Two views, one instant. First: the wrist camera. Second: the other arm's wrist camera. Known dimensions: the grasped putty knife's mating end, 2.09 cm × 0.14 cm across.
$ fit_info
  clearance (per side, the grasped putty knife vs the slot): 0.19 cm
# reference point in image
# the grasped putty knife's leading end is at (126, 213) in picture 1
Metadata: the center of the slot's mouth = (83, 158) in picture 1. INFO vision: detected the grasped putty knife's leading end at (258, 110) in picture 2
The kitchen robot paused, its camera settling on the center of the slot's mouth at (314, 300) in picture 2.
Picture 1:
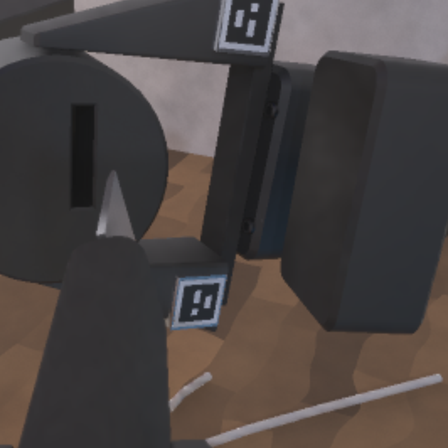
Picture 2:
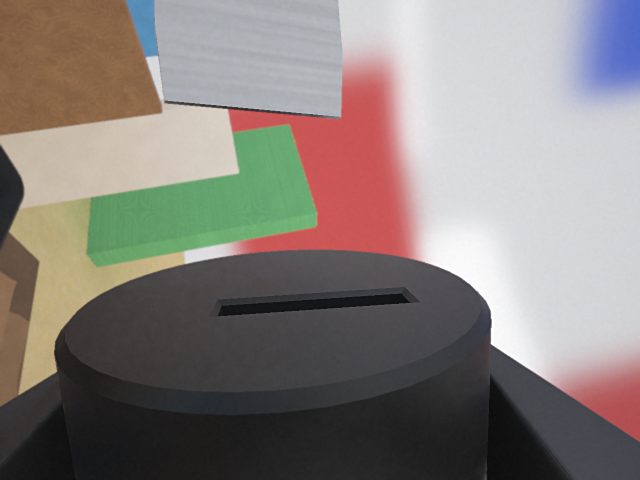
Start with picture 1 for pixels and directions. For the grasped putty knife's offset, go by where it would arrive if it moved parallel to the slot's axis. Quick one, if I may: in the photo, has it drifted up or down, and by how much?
Down, 6 mm
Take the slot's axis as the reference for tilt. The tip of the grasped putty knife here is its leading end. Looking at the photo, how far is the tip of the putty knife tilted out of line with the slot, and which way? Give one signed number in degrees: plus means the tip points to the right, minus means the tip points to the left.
17.4°
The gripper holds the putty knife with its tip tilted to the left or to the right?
The tip is tilted to the right.
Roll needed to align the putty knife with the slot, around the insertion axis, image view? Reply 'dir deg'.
cw 17.4
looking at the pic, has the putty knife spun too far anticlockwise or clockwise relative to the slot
anticlockwise
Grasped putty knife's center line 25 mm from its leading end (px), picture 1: (121, 262)
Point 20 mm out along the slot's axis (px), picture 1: (103, 184)
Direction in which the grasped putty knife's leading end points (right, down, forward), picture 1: [0.01, -0.39, 0.92]
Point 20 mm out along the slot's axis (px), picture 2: (306, 143)
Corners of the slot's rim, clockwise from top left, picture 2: (221, 300), (401, 288), (413, 300), (215, 314)
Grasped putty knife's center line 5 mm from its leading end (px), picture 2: (256, 67)
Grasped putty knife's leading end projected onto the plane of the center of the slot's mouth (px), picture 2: (272, 315)
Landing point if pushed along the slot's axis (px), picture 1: (99, 179)
